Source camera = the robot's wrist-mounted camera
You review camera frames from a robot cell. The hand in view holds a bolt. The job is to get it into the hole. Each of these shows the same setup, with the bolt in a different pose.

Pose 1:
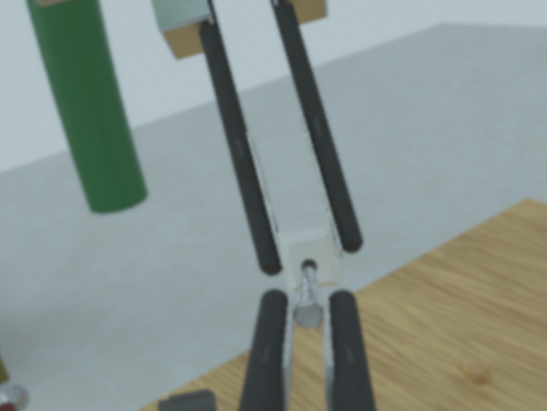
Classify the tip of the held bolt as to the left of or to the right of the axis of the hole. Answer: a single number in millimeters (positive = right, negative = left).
0.0
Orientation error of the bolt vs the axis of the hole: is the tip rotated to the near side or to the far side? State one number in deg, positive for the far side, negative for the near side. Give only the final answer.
0.0
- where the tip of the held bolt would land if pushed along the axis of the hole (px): (309, 267)
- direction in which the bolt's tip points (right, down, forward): [-0.01, -0.25, 0.97]

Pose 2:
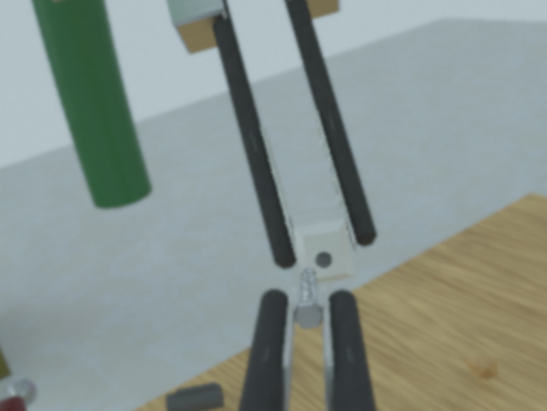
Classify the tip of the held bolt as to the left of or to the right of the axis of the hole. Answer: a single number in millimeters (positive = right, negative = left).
-4.1
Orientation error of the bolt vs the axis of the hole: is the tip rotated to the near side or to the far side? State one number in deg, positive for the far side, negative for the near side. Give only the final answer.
0.0
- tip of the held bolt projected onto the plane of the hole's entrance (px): (309, 264)
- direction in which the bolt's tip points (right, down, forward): [-0.01, -0.26, 0.97]

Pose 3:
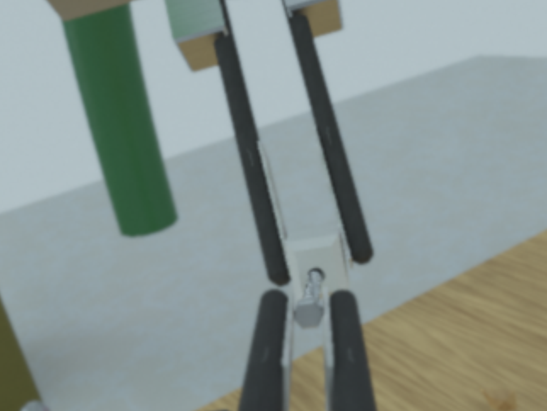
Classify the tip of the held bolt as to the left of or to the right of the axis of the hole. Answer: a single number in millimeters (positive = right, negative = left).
-0.4
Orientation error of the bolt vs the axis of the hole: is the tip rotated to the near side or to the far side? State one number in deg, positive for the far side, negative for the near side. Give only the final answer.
0.1
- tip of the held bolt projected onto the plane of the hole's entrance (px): (314, 275)
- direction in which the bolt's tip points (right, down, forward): [0.04, -0.21, 0.98]

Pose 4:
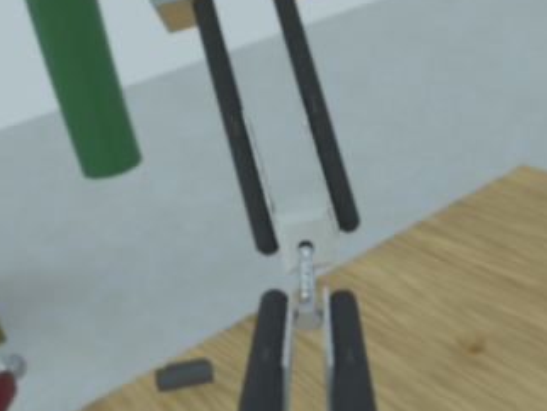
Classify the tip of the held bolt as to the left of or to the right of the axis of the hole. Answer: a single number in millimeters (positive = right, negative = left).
-0.2
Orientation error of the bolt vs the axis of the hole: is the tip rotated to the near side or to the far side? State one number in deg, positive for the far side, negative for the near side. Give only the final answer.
-10.3
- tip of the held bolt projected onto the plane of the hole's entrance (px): (305, 243)
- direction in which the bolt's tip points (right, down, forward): [-0.04, -0.47, 0.88]

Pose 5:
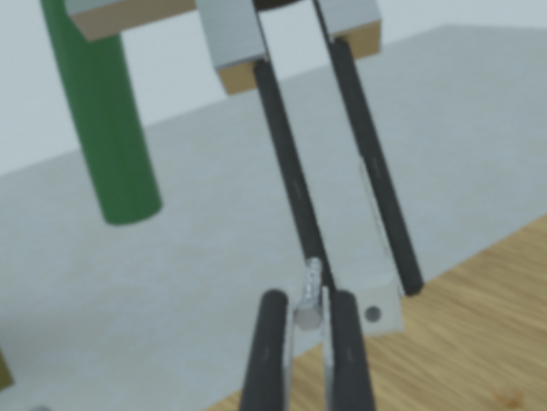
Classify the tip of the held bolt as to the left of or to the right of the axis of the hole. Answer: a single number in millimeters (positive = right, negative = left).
-13.5
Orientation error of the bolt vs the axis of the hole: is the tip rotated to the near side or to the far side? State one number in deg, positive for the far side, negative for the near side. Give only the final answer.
-5.6
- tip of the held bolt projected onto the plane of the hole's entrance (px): (314, 264)
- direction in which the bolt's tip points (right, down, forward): [0.04, -0.35, 0.93]

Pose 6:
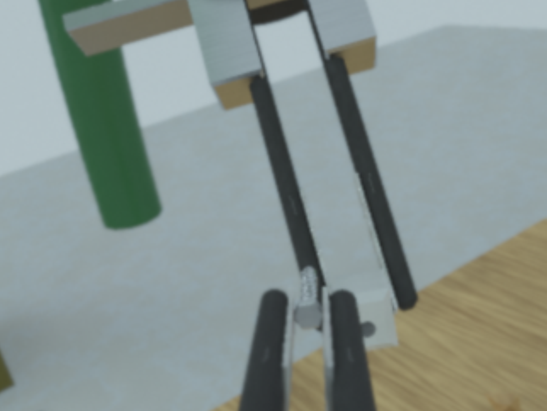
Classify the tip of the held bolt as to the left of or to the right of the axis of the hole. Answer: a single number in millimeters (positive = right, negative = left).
-13.9
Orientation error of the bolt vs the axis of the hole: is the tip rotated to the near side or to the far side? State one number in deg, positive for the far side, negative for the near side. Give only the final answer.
0.0
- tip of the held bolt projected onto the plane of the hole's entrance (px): (308, 272)
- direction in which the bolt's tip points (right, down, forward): [-0.01, -0.25, 0.97]

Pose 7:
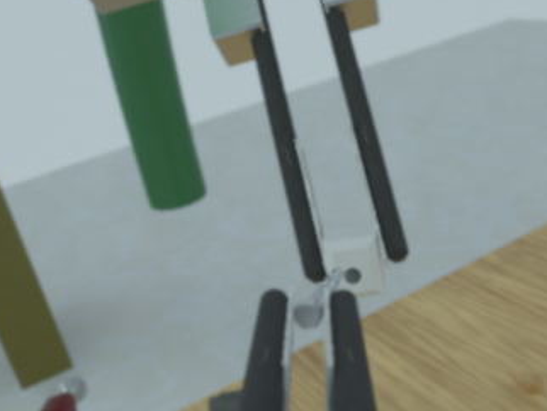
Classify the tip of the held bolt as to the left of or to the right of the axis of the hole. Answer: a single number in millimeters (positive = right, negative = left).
-3.9
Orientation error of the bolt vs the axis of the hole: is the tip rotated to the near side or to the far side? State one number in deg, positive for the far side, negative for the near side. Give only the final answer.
-1.7
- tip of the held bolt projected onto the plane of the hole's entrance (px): (339, 265)
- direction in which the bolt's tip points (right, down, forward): [0.25, -0.26, 0.93]

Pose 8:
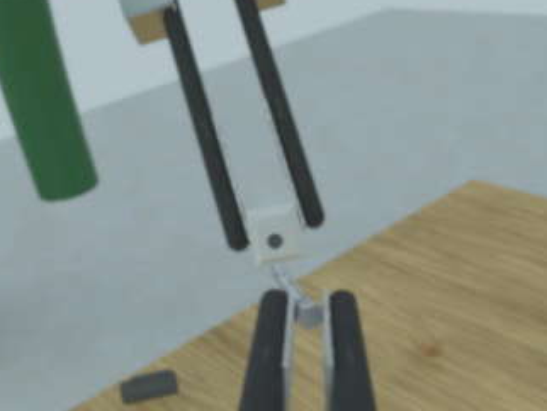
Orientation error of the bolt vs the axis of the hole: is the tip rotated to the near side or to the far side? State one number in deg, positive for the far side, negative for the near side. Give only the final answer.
-4.0
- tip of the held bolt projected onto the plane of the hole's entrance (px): (275, 245)
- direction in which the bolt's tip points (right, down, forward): [-0.28, -0.31, 0.91]
